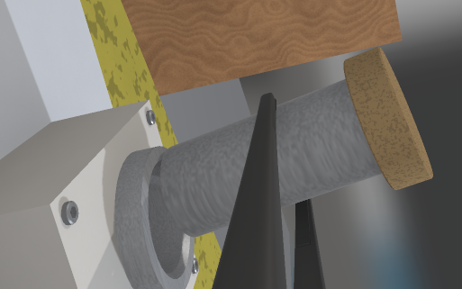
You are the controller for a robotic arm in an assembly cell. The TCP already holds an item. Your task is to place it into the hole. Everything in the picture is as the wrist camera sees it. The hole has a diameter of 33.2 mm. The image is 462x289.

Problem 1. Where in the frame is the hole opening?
x=170, y=217

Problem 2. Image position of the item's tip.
x=186, y=189

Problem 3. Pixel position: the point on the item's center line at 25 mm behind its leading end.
x=251, y=166

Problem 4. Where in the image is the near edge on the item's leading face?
x=163, y=194

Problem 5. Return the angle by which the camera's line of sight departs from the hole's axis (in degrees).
70.1

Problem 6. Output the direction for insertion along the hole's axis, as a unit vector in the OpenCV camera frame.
[-0.97, 0.23, 0.09]

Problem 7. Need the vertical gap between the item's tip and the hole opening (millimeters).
4.9

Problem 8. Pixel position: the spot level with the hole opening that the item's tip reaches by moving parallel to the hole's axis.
x=172, y=192

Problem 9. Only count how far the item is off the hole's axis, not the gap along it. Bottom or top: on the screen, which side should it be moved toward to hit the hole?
bottom

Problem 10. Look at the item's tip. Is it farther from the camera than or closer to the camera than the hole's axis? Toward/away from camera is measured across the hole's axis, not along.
Farther

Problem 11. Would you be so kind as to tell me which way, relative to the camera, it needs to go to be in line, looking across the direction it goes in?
Toward the camera

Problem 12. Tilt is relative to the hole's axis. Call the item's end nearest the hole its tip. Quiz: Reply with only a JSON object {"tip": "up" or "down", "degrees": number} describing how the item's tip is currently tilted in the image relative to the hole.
{"tip": "down", "degrees": 6.9}

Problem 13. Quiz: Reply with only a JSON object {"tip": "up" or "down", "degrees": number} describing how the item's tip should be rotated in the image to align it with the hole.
{"tip": "up", "degrees": 6.9}

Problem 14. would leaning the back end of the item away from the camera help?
yes
